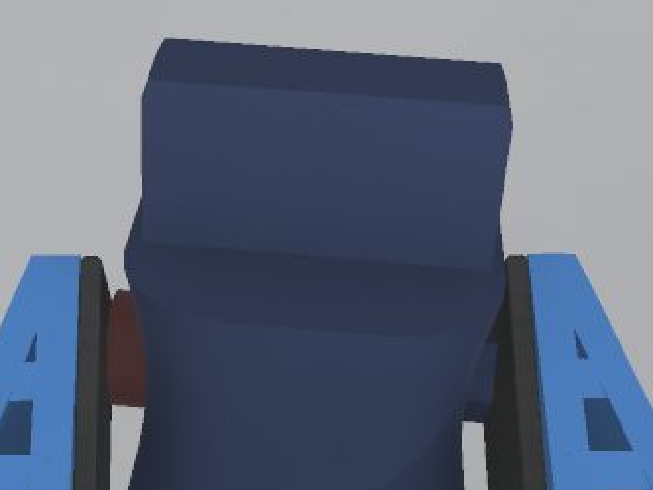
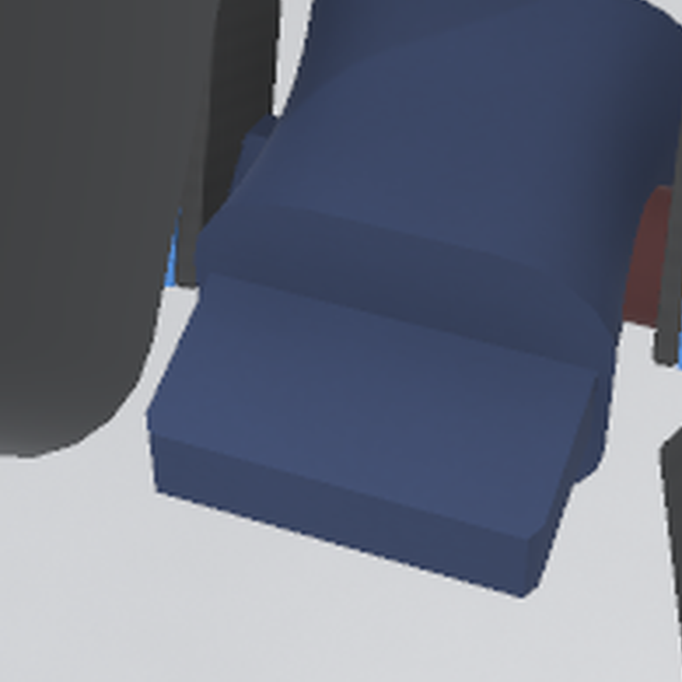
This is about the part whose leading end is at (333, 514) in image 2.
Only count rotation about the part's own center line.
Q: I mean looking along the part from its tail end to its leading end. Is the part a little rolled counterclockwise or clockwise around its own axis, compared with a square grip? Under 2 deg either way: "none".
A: counterclockwise
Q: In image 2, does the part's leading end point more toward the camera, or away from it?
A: toward
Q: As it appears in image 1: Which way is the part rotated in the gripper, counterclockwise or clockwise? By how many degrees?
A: clockwise, 6.6 deg
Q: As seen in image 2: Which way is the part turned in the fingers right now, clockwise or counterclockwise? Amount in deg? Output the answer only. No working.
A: clockwise, 6.6 deg
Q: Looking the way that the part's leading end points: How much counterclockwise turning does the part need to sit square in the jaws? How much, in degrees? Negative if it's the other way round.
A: -6.6
